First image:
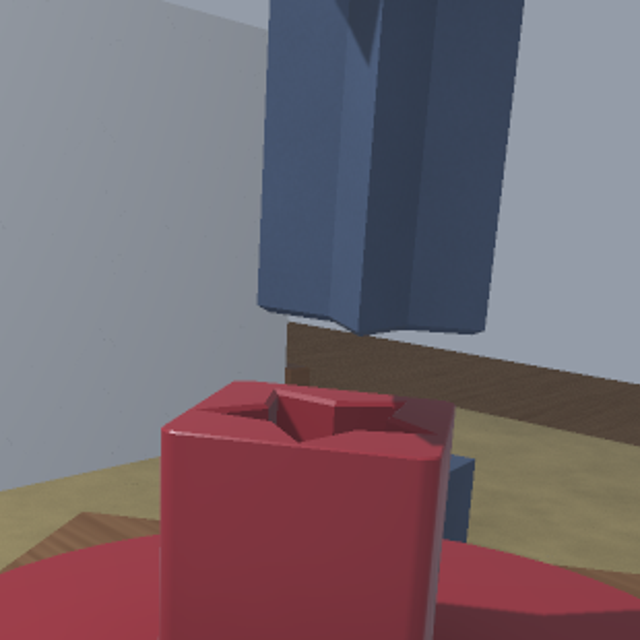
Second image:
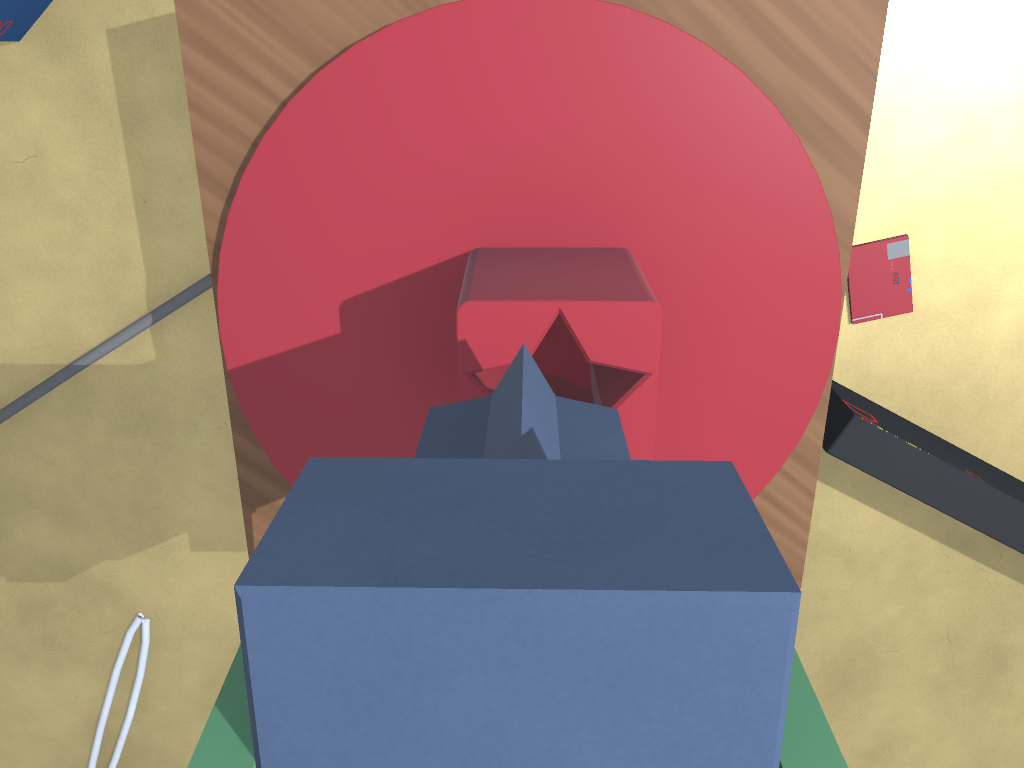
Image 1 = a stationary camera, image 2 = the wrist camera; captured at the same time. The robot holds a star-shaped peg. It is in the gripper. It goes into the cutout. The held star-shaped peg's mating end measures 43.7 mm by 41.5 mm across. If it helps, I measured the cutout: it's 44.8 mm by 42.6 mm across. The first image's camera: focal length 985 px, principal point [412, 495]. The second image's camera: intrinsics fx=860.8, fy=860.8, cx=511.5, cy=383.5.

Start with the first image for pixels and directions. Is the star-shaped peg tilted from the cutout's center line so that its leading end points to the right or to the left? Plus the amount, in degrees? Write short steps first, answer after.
Leading end at [374, 318]
50 mm back along its center line: [397, 40]
If it were straight, that would be at [395, 41]
The difference has a component of 2.0 px to the right
At about 5.55 px/mm, that's 2.0 / 5.55 = 0.4 mm
Its back end leans asin(0.4 / 50) = 0° that way
Final answer: 0 deg
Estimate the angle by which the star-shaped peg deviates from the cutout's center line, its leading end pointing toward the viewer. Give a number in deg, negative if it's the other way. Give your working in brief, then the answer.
If it were straight, the star-shaped peg would be seen about 83° from end-on
It's seen about 80° from end-on
Its back end leans 83 - 80 = 3° toward the viewer, so its leading end points away from the viewer
Final answer: -3
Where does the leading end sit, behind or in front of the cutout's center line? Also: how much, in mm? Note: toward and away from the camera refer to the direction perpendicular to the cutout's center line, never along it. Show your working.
The first image: leading end at [374, 318], cutout at [324, 413]
The second image: leading end at [523, 434], cutout at [557, 401]
Let g be the gap along the axis, d the offset away from the first image's camera, and s the offset to the right in the first image
s ≈ 8.8 mm
In the first image it looks 19.4 mm out along the axis: 0.98 g + 0.22 d = 19.4
In the second image it looks 6.9 mm out along the axis: 0.4 g + 0.92 d + 0.02 s = 6.9
Solving: g = 20.1 mm, d = -1.4 mm
Final answer: 1.4 mm in front
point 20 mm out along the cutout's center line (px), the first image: [330, 314]
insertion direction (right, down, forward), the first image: [-0.09, 0.95, 0.29]
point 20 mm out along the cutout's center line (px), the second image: [560, 434]
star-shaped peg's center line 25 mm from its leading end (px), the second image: [522, 480]
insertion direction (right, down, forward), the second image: [0.01, -0.37, 0.93]
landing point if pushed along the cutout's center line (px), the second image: [522, 401]
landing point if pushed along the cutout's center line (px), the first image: [367, 418]
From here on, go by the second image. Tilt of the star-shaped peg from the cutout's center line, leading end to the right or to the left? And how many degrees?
1 deg right
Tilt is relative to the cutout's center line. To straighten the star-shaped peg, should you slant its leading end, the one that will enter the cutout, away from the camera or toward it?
toward
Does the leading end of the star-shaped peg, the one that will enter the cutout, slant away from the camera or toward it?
away
